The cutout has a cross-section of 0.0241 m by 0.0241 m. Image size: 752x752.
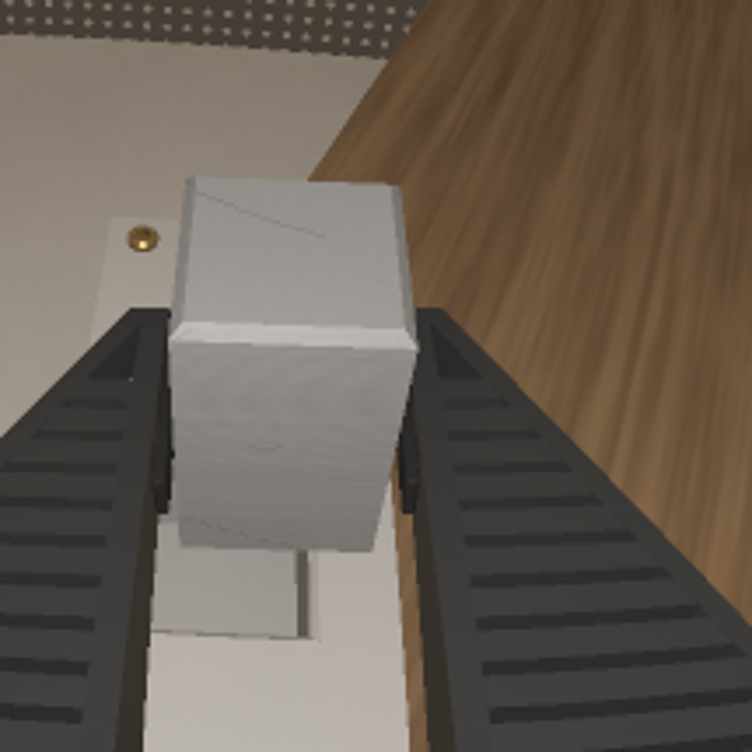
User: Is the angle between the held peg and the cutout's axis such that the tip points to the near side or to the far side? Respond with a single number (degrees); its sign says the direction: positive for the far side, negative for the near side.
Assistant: 1
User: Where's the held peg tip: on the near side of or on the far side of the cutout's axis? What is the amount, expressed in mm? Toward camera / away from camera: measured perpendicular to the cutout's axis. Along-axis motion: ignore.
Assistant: 3.5 mm to the far side
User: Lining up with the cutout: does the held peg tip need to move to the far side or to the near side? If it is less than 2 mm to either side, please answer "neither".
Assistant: Near side
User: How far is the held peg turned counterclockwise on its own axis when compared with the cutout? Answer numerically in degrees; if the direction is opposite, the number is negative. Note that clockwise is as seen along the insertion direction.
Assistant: 0
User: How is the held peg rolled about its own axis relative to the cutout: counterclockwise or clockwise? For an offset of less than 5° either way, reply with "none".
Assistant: none
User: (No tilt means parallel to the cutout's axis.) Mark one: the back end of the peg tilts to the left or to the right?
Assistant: left
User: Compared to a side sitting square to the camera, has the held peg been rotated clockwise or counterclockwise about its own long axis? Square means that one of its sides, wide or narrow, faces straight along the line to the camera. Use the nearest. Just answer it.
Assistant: Counterclockwise
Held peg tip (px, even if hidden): (276, 476)
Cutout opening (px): (210, 540)
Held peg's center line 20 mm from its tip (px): (285, 367)
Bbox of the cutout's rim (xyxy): [103, 455, 310, 633]
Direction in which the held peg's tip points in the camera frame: [-0.05, 0.69, 0.72]
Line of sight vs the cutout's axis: 31°
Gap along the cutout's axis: 10.1 mm
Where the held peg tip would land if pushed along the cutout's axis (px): (269, 523)
